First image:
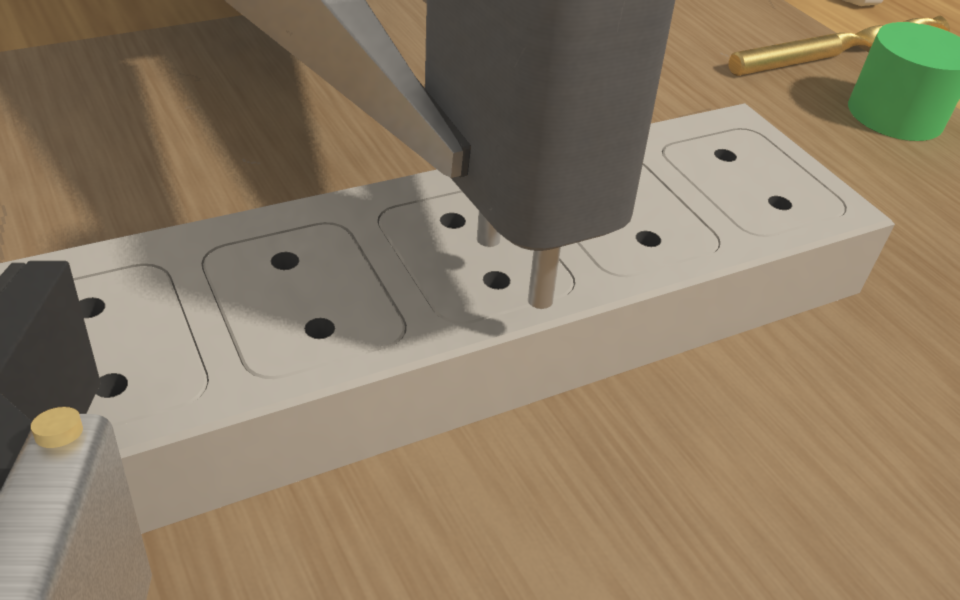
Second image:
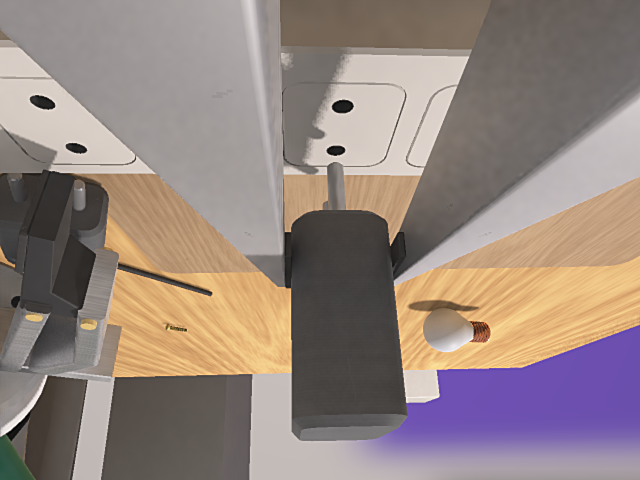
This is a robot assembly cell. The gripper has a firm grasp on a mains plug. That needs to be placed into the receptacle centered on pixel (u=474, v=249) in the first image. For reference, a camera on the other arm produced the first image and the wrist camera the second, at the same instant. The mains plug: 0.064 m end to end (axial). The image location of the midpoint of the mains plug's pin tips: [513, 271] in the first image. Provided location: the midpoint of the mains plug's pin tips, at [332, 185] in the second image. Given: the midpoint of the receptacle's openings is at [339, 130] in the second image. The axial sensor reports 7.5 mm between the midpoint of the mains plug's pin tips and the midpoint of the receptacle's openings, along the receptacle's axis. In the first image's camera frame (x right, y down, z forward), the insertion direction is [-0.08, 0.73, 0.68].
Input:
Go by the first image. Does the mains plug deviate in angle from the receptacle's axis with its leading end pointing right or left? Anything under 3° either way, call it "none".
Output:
none

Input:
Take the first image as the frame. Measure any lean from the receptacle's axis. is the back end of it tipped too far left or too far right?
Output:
left

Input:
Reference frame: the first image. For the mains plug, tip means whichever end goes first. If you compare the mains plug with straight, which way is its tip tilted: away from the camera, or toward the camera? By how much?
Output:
Toward the camera, 3 degrees

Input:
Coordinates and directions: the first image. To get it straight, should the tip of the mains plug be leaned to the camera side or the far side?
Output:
Lean it 3° to the far side.

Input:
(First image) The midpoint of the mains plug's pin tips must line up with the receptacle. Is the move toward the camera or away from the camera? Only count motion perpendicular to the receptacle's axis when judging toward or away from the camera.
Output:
Away

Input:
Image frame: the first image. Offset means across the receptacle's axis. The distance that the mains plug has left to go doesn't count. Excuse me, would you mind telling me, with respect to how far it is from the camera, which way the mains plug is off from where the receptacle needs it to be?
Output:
Too near the camera
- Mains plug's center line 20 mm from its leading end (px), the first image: [523, 173]
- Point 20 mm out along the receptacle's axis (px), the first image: [483, 163]
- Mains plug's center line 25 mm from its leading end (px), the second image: [336, 268]
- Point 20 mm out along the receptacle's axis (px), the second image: [342, 200]
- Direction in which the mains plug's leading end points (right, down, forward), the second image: [-0.03, -0.89, 0.45]
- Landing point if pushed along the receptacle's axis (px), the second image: [331, 162]
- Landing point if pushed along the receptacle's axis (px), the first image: [508, 302]
